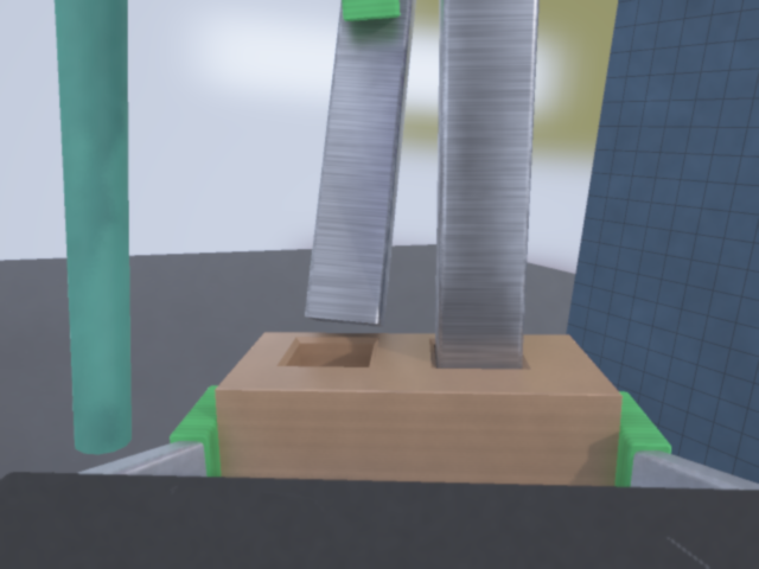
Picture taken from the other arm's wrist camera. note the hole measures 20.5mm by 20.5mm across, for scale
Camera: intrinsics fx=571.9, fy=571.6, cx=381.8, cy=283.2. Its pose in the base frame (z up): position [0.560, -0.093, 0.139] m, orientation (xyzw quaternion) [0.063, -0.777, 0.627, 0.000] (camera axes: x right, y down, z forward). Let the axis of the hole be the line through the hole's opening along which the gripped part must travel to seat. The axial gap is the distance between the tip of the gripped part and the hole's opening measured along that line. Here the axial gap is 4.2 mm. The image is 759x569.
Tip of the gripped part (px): (346, 322)
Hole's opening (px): (331, 350)
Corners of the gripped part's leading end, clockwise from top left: (303, 316), (380, 323), (384, 327), (316, 320)
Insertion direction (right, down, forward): [0.01, 0.98, 0.21]
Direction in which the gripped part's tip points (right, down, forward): [-0.10, 0.99, -0.12]
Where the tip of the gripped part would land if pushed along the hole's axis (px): (346, 336)
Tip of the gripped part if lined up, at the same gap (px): (331, 335)

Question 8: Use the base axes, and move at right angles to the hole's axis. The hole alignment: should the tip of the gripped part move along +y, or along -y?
+y

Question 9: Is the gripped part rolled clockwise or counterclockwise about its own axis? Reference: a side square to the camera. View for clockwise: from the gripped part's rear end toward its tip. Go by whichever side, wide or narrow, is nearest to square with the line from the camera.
Clockwise

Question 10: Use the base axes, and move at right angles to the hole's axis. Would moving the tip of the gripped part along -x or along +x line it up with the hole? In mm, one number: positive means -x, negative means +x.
-2

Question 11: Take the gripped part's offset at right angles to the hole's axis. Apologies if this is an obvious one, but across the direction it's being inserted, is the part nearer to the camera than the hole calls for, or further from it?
further

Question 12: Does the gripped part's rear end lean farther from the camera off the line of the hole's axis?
Yes

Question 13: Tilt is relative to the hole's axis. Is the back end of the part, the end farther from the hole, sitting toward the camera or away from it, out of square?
Away from it

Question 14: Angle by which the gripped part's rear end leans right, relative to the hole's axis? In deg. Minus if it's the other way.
8

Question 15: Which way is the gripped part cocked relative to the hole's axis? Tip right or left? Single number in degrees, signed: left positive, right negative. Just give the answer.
8

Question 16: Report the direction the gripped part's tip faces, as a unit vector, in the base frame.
[-0.01, 0.33, -0.94]

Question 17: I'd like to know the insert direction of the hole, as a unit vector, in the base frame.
[-0.09, -0.01, -1.00]
